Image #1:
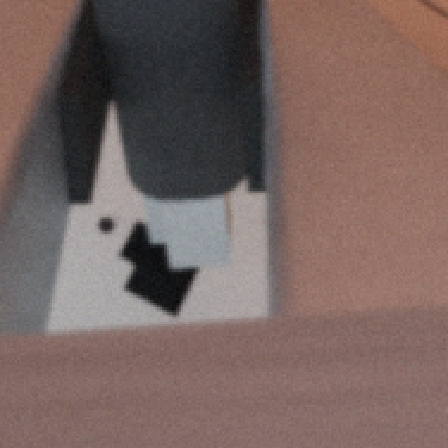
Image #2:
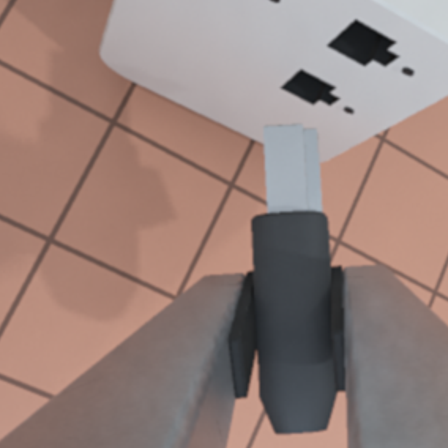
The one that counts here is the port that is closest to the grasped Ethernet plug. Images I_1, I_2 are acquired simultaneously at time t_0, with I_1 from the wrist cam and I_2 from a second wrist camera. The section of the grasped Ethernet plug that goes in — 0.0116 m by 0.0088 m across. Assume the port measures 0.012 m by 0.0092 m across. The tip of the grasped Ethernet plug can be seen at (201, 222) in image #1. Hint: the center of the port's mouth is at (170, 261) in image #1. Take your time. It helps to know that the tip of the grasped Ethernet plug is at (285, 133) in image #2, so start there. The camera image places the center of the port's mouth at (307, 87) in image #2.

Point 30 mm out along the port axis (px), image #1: (258, 136)
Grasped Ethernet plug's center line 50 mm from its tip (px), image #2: (301, 424)
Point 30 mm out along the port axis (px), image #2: (246, 243)
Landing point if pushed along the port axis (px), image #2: (303, 88)
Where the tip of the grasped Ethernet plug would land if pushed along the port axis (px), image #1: (176, 256)

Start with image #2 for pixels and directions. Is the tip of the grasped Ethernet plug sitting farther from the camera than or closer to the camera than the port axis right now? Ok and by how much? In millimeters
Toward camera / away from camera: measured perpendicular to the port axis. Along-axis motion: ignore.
Farther, 0.8 mm

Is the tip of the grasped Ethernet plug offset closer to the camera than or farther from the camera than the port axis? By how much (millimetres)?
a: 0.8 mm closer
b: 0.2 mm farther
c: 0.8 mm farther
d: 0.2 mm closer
c

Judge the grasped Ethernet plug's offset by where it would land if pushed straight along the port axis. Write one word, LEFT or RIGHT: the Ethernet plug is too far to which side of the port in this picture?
LEFT

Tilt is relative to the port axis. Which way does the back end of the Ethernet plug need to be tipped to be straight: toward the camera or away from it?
The back end needs to be tipped toward the camera.

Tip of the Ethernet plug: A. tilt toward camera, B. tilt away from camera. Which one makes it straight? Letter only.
B

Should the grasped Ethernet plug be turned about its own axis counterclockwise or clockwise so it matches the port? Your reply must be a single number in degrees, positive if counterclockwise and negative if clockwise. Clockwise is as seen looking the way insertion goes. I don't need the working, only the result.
-23

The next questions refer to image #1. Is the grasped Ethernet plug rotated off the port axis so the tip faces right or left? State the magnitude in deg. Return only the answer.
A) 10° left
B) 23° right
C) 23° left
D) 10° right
B

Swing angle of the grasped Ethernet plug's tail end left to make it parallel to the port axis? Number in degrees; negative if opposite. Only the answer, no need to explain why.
-23
